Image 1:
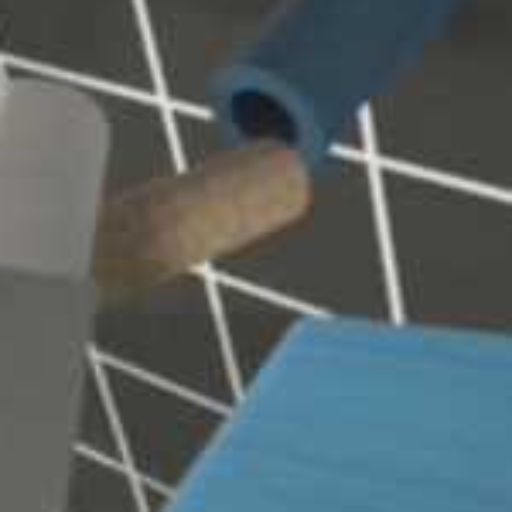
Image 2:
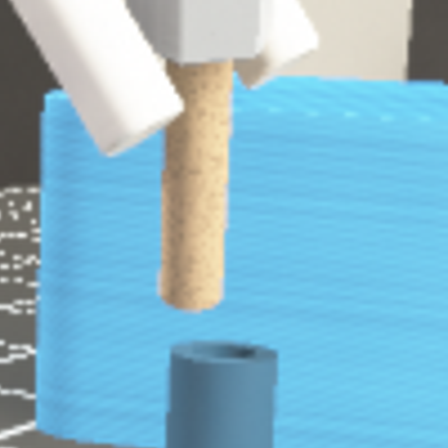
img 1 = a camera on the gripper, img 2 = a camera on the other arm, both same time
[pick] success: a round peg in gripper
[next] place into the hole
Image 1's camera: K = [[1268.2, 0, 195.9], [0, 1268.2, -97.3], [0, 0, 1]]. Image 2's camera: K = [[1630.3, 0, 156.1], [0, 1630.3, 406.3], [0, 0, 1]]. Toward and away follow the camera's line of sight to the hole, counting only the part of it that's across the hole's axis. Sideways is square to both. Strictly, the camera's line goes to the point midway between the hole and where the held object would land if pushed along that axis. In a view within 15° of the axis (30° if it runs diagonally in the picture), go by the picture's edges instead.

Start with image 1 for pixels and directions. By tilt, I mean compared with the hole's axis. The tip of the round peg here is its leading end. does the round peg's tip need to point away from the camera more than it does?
no
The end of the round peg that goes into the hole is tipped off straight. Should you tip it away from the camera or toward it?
toward
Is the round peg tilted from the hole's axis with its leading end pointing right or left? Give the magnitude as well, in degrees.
right, 20°
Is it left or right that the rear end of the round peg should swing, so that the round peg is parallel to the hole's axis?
right
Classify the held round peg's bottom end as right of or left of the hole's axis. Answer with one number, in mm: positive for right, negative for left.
6.5
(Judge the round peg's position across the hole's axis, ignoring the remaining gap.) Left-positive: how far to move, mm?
6.5 mm
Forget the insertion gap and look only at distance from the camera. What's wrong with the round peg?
Too close to the camera.
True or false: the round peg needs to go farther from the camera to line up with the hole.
True
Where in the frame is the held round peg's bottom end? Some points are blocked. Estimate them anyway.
[277, 179]
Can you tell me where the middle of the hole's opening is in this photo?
[263, 121]
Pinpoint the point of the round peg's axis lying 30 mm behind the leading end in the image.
[107, 253]
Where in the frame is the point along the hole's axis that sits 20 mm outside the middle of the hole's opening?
[185, 212]
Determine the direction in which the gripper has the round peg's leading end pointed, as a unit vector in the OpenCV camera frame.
[0.71, -0.14, 0.69]
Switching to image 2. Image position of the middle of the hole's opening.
[224, 351]
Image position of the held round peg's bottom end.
[190, 294]
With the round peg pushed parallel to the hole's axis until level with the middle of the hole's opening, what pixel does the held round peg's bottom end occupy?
[188, 345]
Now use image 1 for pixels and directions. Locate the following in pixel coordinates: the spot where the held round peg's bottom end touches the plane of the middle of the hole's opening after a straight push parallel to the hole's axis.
[311, 137]
